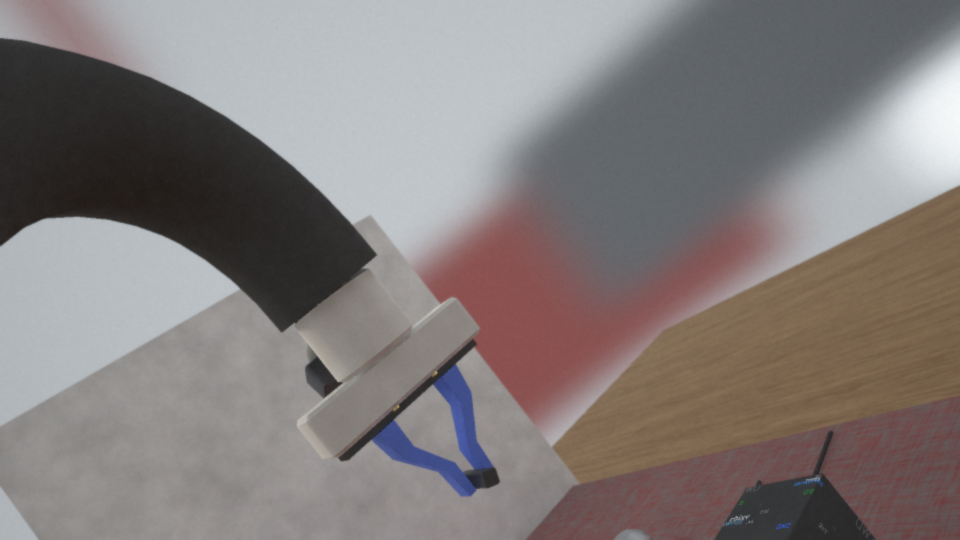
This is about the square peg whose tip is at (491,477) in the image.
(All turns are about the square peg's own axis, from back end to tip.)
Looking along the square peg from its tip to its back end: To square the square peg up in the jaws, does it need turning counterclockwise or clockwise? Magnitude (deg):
22° counterclockwise
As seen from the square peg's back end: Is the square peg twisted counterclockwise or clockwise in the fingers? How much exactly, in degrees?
22° counterclockwise
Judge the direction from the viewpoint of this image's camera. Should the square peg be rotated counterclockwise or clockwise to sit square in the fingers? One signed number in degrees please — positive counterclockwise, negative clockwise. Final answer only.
22
